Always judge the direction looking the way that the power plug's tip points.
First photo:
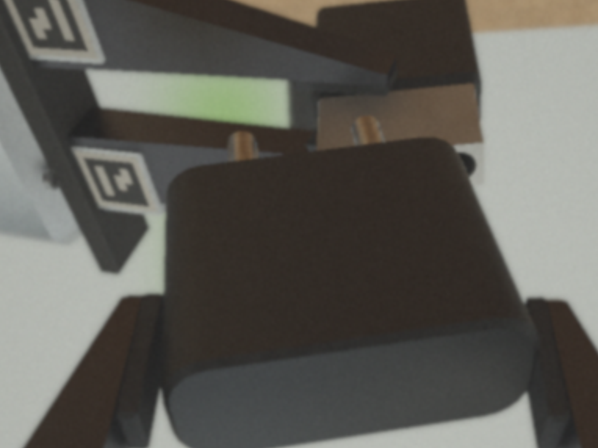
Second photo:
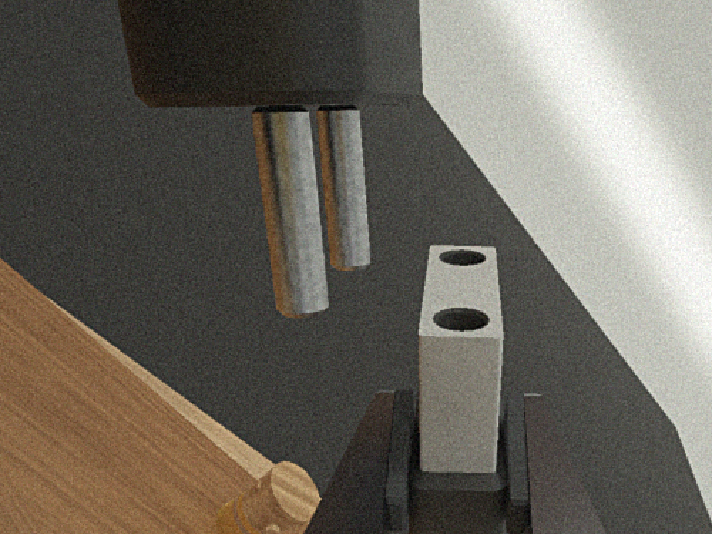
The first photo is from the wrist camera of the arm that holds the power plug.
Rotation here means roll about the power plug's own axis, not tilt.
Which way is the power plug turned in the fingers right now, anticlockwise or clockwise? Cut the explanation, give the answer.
anticlockwise
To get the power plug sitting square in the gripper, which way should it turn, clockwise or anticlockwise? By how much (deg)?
clockwise, 4°
